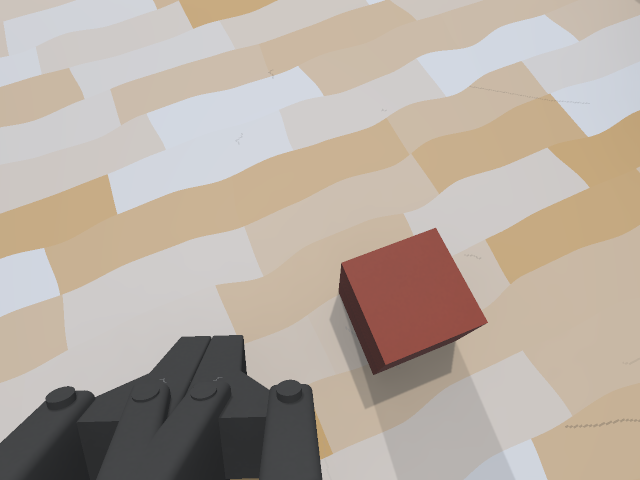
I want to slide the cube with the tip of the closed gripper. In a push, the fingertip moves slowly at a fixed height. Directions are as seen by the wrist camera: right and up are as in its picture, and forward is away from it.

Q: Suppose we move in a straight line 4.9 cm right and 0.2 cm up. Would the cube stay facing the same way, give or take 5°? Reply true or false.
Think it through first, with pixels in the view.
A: The push goes from (214, 360) to (418, 351).
In the view, it goes mostly right.
The center of mass is at (403, 305). Projected to the push's height, it's at (400, 308).
The push's line passes below the center of mass.
Pushing right, below the center of mass, turns it counterclockwise.
Answer: false

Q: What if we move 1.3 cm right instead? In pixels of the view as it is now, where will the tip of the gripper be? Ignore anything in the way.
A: (267, 360)

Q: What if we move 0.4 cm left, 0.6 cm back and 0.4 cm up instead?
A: (189, 350)
